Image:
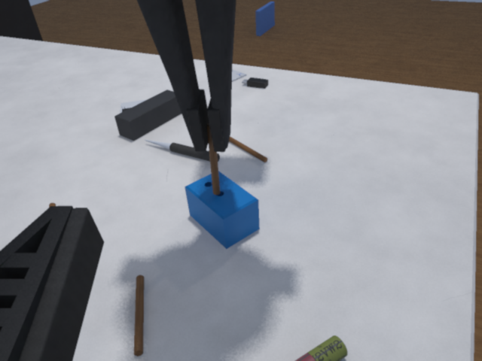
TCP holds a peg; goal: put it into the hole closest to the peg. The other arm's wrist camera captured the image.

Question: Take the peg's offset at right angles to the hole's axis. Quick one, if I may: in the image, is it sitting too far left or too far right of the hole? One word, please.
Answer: left
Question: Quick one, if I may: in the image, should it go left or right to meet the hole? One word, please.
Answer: right
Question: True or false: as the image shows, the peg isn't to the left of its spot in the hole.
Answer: False
